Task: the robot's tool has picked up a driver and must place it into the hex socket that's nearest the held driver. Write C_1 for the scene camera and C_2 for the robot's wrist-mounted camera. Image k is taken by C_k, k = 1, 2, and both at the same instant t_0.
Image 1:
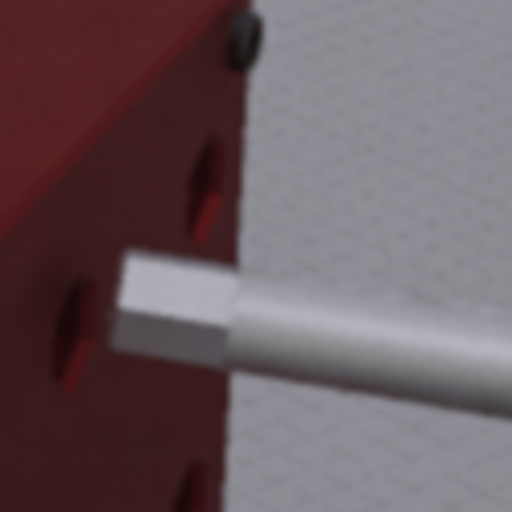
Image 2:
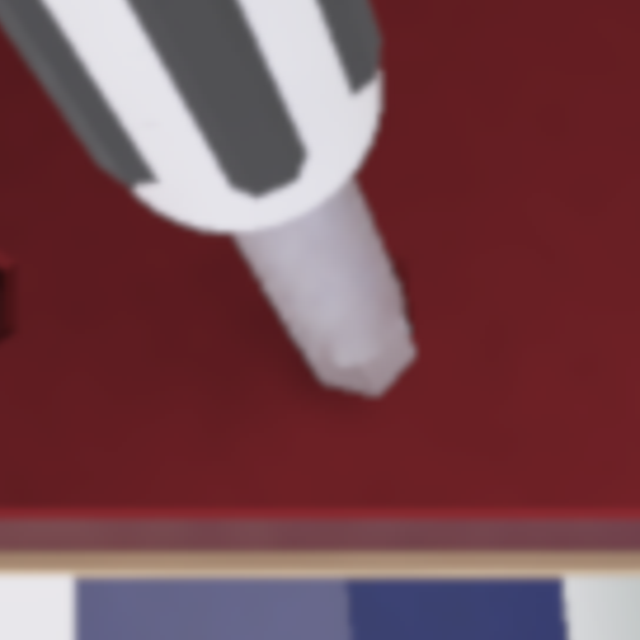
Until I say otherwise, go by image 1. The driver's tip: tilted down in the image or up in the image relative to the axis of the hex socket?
Down

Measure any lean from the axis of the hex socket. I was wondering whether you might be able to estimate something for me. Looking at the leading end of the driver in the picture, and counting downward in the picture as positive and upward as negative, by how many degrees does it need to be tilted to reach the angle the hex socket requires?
-2°

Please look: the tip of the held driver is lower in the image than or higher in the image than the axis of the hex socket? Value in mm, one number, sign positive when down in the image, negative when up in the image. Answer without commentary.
-4

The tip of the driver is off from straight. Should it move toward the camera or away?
away

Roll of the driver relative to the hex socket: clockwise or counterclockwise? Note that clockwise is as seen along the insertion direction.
Counterclockwise

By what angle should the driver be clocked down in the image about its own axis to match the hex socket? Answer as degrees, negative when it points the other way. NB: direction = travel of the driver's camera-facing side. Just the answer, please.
-12

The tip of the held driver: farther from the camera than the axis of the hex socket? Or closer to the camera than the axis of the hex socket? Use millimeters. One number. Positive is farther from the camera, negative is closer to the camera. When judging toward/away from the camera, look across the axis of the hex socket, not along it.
-2

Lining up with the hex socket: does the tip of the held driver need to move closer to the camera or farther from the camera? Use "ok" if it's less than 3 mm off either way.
ok
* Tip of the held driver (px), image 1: (113, 297)
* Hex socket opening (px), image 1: (73, 335)
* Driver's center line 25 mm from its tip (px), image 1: (405, 348)
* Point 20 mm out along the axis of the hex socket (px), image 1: (295, 380)
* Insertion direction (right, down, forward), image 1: [-0.89, -0.18, 0.41]
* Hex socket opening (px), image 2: (349, 296)
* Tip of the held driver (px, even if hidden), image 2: (361, 343)
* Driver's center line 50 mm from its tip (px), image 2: (250, 119)
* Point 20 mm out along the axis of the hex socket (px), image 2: (390, 247)
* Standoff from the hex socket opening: 3 mm
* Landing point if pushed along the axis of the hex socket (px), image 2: (354, 350)
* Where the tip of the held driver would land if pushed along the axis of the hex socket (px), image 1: (75, 289)

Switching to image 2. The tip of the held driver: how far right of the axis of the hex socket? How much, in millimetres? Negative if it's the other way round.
0
